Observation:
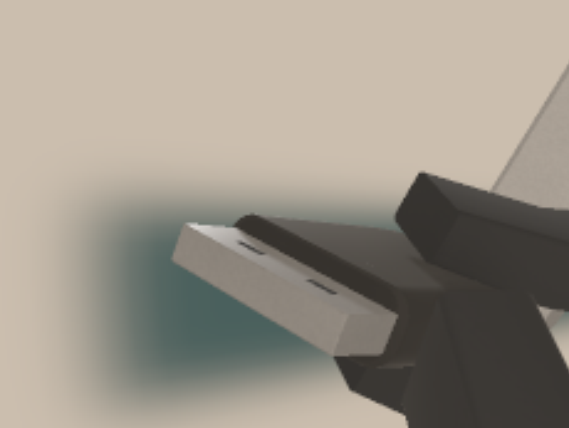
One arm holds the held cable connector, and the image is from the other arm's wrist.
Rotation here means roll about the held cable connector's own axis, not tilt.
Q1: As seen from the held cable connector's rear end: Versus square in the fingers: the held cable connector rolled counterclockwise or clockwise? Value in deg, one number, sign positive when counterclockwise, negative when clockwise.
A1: -10
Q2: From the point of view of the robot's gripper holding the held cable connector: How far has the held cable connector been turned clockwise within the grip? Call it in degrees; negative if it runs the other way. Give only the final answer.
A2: 10
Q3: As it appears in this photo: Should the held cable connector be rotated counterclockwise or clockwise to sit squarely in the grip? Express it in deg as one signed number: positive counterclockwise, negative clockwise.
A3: -10
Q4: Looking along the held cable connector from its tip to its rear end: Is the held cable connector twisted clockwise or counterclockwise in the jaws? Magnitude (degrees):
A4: Counterclockwise, 10°
